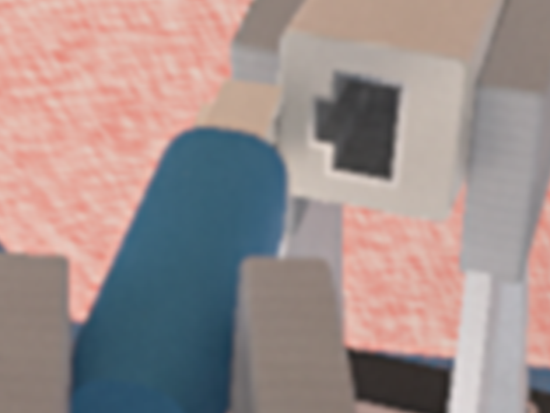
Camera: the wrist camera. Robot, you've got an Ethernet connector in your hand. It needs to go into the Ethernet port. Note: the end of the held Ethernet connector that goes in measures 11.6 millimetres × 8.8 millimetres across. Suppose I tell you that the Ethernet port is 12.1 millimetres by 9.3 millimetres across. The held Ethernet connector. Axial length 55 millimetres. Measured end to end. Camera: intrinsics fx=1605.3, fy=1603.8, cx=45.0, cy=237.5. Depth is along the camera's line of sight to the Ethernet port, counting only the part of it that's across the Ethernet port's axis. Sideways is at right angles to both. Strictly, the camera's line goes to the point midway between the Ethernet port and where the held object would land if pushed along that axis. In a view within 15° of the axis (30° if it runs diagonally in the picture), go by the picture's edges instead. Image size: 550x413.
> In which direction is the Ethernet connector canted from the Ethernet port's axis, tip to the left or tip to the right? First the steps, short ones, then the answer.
Tip at (250, 127)
50 mm back along its center line: (142, 406)
If it were straight, that would be at (76, 394)
The difference has a component of 62.8 px to the right
At about 11.44 px/mm, that's 62.8 / 11.44 = 5.5 mm
Its rear end leans asin(5.5 / 50) = 6° that way, so its tip points to the left
Final answer: Left
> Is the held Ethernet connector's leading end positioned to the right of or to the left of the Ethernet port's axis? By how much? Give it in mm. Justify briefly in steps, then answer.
Tip at (250, 127), Ethernet port at (365, 129)
Gap along the axis ≈ 2.3 mm
Pushed straight in, it lands at (256, 117)
Its miss has a component of 99.7 px to the left
Scale that way ≈ 9.04 px/mm
Offset = 99.7 / 9.04 = 11.0 mm
Final answer: 11.0 mm left
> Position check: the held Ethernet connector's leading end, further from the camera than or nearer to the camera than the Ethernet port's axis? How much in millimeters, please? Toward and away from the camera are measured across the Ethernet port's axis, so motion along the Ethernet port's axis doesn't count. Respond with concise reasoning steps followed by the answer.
Tip at (250, 127), Ethernet port at (365, 129)
Gap along the axis ≈ 2.3 mm
Pushed straight in, it lands at (256, 117)
Its miss has a component of 43.6 px further from the camera
Scale that way ≈ 7.63 px/mm
Offset = 43.6 / 7.63 = 5.7 mm
Final answer: 5.7 mm further
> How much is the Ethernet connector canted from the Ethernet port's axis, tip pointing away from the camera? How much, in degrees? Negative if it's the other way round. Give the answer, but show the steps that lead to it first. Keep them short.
If it were straight, the Ethernet connector would be seen about 34° from end-on
It's seen about 31° from end-on
Its rear end leans 34 - 31 = 3° nearer to the camera, so its tip points further from the camera
Final answer: 3
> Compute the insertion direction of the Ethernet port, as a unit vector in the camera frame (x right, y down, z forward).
[0.40, -0.52, 0.75]
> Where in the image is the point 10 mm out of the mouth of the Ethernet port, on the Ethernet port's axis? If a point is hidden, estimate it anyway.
(341, 174)
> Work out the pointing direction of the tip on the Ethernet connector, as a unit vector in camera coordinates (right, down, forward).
[0.29, -0.54, 0.79]
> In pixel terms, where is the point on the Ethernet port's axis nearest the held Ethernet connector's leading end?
(360, 139)
